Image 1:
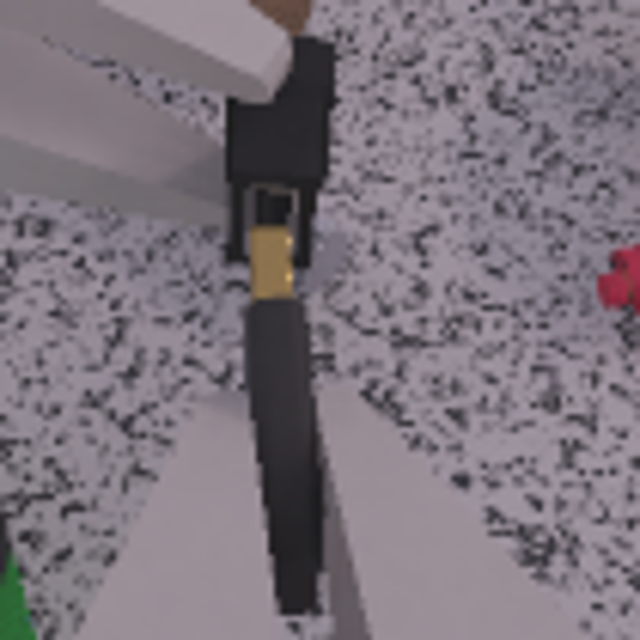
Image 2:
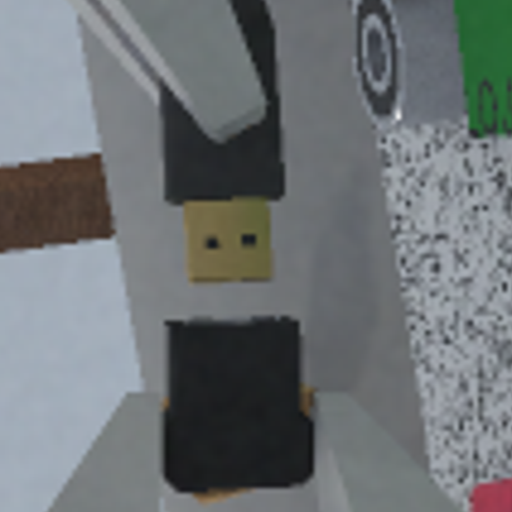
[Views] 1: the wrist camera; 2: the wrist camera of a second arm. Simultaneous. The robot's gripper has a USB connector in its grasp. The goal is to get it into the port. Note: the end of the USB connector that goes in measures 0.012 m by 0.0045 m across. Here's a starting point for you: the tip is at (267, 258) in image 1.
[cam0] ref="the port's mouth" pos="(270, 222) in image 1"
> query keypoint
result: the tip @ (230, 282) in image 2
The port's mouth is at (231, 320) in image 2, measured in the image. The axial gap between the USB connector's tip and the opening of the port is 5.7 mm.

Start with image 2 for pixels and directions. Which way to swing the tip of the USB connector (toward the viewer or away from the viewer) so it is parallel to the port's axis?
away
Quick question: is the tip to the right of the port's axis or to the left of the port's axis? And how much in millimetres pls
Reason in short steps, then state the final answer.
Tip at (230, 282), port at (231, 320)
Gap along the axis ≈ 5.7 mm
Pushed straight in, it lands at (231, 320)
Its miss has a component of 0.1 px to the left
Scale that way ≈ 6.92 px/mm
Offset = 0.1 / 6.92 = 0.0 mm
Answer: 0.0 mm
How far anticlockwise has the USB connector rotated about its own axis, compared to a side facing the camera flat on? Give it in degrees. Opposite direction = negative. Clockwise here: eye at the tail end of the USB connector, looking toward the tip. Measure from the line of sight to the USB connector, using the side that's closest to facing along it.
8
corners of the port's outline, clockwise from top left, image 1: (252, 189), (292, 191), (288, 254), (250, 252)
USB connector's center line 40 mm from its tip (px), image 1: (289, 551)
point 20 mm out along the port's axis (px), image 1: (259, 355)
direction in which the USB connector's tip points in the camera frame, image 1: [-0.01, -0.77, 0.64]
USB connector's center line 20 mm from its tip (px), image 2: (222, 147)
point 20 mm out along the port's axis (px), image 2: (227, 183)
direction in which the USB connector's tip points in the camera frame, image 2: [0.05, 1.00, -0.04]
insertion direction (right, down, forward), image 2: [0.03, 1.00, 0.08]
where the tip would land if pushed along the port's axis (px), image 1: (270, 222)
